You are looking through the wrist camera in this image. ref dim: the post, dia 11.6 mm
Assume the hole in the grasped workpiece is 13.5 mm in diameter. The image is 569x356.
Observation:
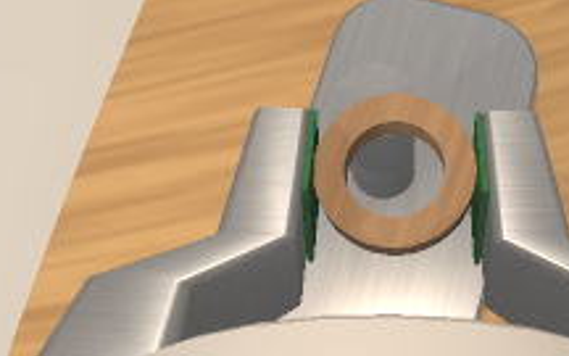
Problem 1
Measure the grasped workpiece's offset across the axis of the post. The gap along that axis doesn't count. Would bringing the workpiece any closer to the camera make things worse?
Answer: Yes
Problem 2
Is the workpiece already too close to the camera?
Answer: Yes
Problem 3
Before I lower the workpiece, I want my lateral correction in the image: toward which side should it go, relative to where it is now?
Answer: The left.
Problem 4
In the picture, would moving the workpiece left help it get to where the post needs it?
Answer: Yes
